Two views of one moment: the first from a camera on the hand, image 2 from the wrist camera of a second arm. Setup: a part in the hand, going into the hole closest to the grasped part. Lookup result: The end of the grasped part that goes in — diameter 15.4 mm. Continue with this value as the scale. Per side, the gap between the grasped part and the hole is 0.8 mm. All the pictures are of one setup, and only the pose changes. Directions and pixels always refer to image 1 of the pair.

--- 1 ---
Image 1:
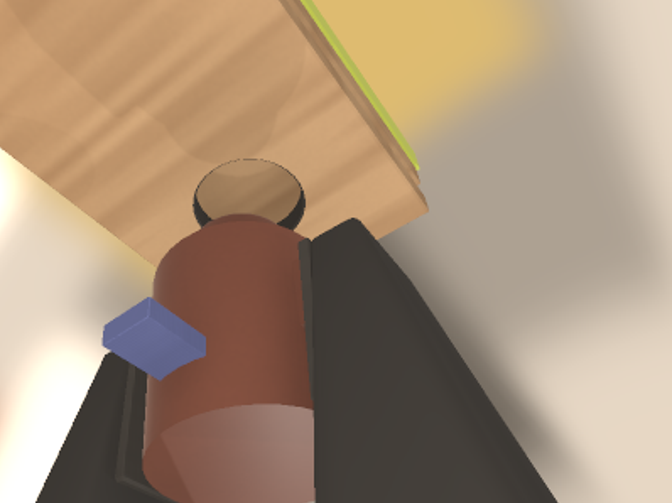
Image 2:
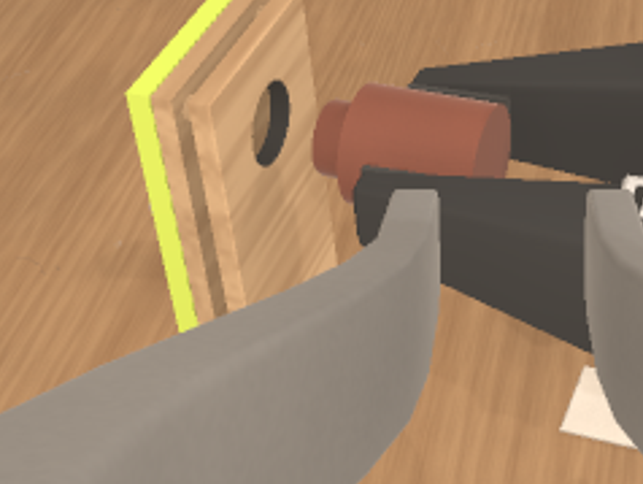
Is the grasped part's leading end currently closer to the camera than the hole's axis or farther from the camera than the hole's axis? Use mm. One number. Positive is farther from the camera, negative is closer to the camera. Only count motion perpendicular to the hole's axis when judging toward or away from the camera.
-1
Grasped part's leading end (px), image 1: (240, 253)
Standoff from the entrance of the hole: 12 mm

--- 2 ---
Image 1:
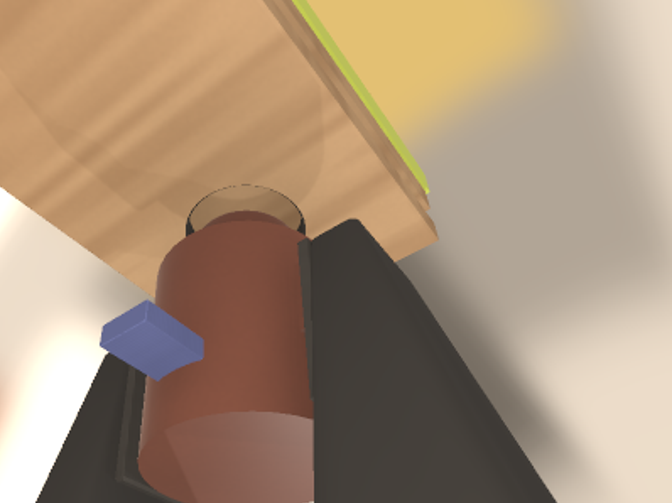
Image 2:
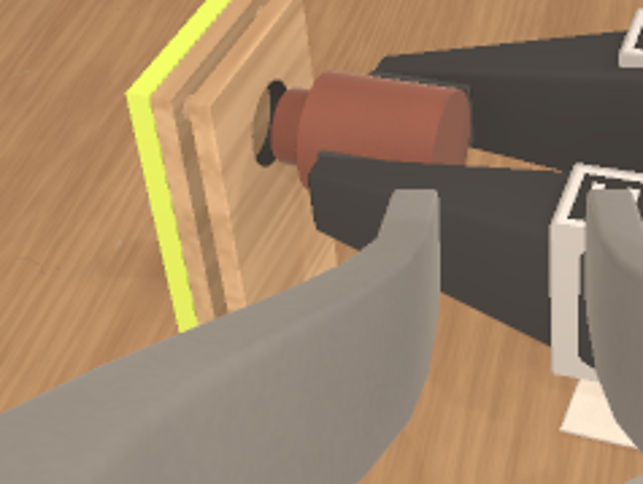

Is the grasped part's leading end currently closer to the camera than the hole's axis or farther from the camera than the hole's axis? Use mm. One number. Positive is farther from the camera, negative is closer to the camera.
0
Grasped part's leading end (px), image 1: (246, 250)
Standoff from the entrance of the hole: 3 mm

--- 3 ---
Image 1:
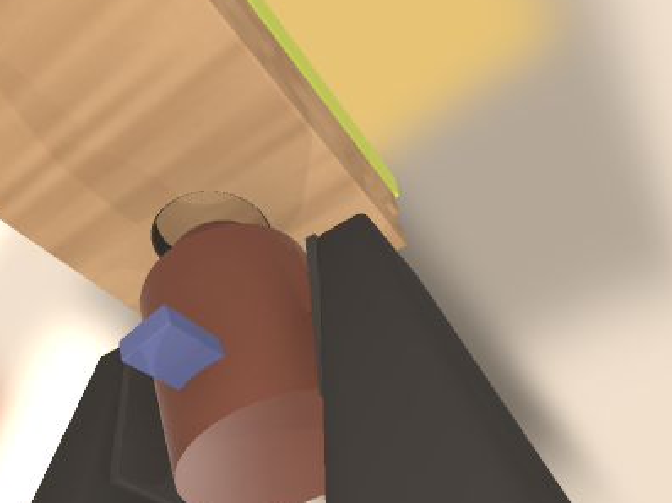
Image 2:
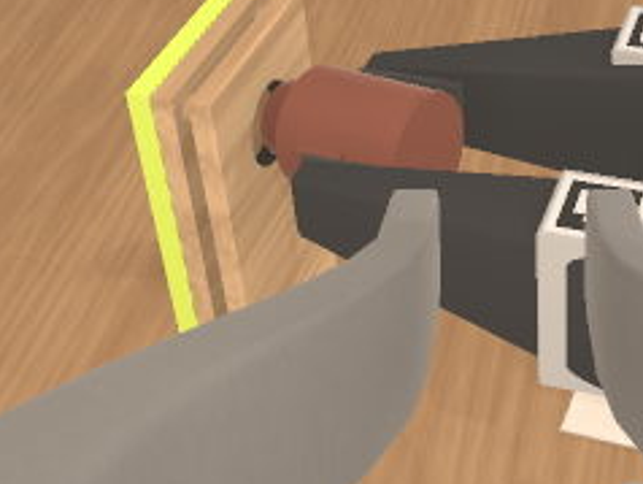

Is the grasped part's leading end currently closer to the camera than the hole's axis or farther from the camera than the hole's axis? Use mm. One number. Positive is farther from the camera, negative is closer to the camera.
2
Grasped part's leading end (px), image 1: (216, 261)
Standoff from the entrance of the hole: 3 mm
